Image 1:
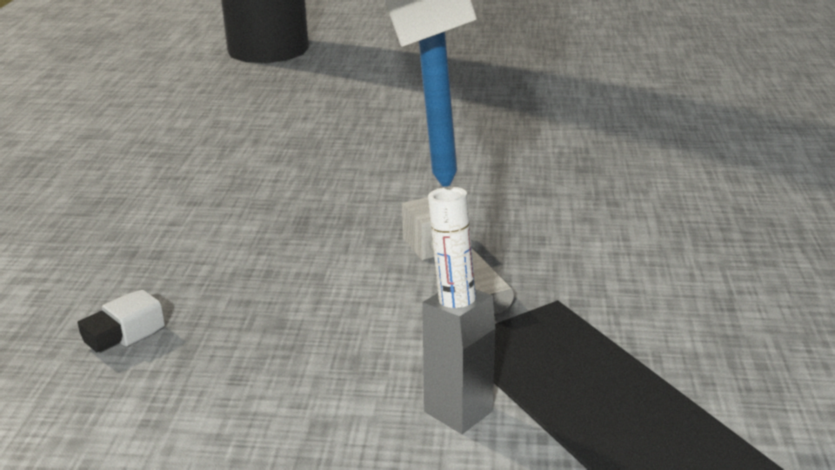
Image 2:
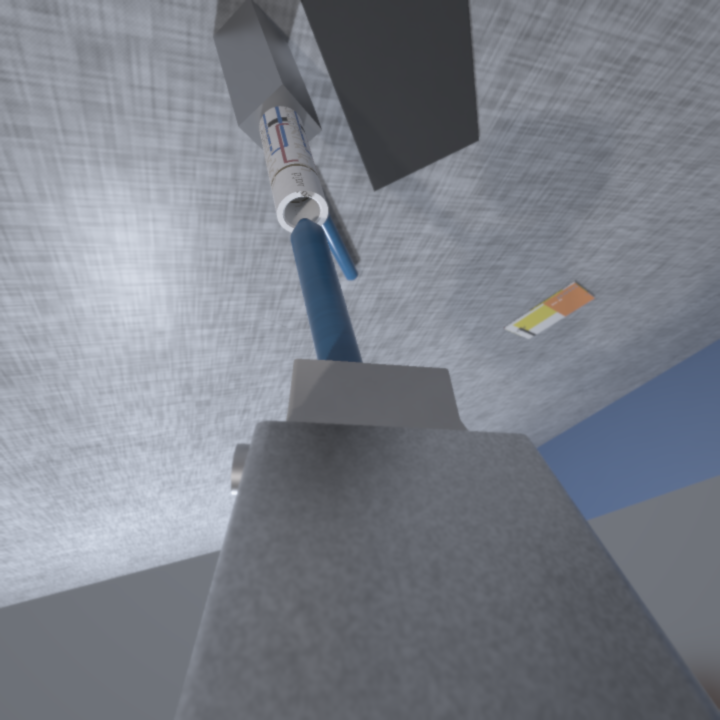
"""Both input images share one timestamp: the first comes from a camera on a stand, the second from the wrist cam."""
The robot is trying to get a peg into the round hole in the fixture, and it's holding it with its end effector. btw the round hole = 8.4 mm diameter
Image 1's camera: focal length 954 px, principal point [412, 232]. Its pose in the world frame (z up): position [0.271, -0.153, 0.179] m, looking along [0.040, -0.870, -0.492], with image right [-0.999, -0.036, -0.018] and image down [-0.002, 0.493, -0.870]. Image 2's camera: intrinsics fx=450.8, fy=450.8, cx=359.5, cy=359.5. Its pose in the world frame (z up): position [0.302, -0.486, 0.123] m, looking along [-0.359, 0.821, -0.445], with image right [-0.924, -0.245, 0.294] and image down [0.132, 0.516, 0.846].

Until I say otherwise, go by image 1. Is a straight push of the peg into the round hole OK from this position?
Yes. It's lined up and straight, so guide it straight in.
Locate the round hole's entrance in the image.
[447, 194]
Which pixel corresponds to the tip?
[446, 184]
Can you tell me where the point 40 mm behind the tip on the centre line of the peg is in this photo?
[433, 56]
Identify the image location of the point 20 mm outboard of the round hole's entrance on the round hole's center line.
[441, 133]
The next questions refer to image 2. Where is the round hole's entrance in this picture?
[302, 213]
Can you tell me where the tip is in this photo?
[304, 223]
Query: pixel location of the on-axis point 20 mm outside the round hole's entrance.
[318, 274]
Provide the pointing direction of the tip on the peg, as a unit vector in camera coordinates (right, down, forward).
[-0.23, -0.80, 0.55]
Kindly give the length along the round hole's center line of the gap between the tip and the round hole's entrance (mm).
3.3 mm
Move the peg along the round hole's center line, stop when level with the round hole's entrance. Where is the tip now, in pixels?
[302, 214]
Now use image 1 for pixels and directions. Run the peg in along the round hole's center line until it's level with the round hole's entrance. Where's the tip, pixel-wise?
[446, 194]
